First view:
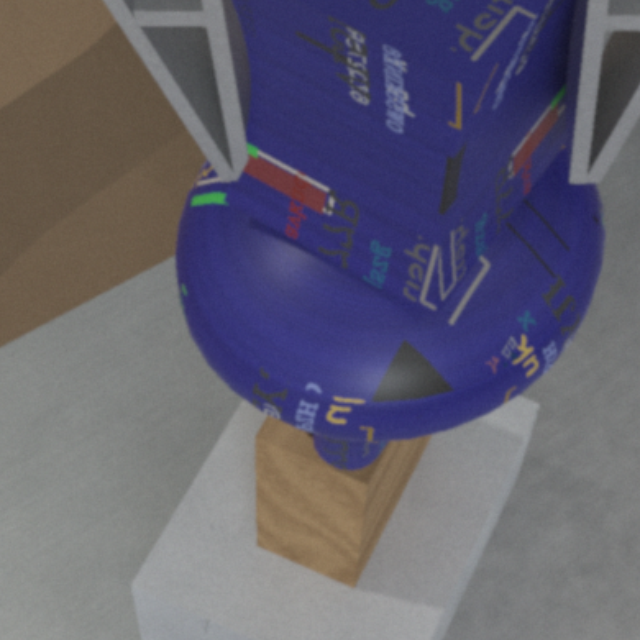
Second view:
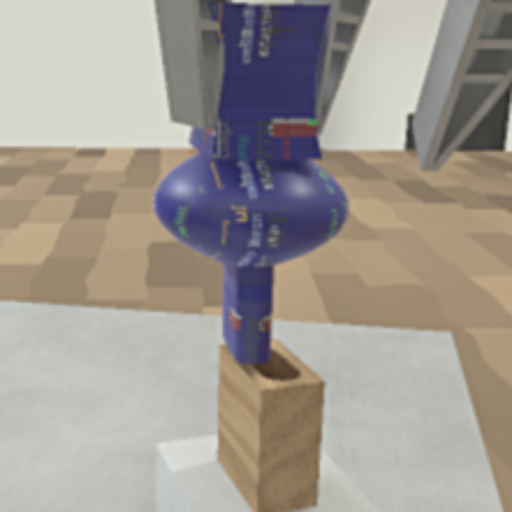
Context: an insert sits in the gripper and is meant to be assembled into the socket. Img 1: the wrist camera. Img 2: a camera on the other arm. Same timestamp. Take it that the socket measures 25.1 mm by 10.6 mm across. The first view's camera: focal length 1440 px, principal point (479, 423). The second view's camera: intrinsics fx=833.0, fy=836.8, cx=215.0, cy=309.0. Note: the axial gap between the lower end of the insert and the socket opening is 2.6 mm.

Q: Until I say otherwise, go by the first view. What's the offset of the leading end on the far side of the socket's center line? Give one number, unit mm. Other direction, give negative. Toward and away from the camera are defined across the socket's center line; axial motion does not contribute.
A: -7
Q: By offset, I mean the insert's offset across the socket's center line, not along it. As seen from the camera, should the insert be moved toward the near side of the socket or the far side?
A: far
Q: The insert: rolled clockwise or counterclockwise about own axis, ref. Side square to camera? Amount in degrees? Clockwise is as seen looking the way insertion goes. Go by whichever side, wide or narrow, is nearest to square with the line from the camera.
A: 26 deg clockwise
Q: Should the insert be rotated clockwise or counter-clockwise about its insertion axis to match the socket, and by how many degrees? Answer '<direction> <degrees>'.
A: counter-clockwise 7
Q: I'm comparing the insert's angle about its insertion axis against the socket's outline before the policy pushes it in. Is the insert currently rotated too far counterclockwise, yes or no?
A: No.
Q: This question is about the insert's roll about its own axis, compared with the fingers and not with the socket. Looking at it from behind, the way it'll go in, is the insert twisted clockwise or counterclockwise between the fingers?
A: clockwise
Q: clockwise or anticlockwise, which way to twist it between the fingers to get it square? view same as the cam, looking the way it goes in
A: anticlockwise
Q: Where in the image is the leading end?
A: (374, 407)
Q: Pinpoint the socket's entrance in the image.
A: (358, 375)
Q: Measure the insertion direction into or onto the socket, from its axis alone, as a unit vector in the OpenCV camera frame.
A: [-0.13, 0.50, 0.86]
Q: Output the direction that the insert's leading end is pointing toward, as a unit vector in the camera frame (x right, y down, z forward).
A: [-0.13, 0.50, 0.86]
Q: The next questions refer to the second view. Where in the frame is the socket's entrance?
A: (269, 362)
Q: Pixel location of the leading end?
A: (245, 348)
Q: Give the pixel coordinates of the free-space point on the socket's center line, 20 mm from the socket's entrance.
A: (272, 292)
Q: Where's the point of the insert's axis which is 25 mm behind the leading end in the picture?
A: (248, 260)
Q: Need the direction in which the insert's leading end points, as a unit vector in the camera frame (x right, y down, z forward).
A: [-0.02, 0.95, 0.32]
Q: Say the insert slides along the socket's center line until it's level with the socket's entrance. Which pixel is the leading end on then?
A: (245, 357)
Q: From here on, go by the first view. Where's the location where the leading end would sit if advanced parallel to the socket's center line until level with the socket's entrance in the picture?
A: (373, 415)
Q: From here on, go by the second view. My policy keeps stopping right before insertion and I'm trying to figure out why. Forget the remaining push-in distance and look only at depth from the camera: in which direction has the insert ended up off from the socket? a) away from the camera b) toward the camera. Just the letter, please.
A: a
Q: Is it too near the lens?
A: No
